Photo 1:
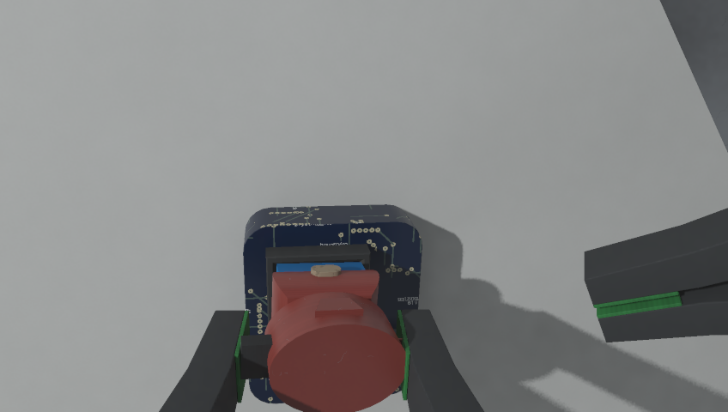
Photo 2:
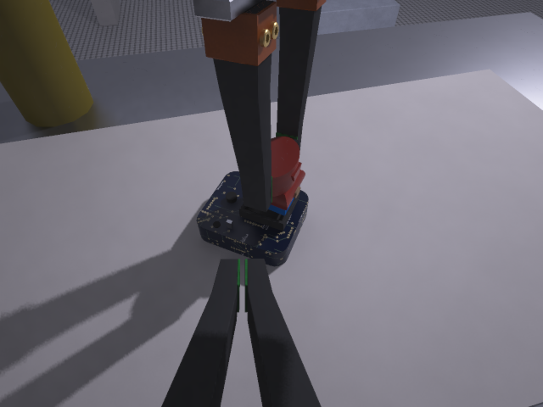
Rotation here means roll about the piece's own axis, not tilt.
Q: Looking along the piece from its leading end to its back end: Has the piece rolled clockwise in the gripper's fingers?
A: no
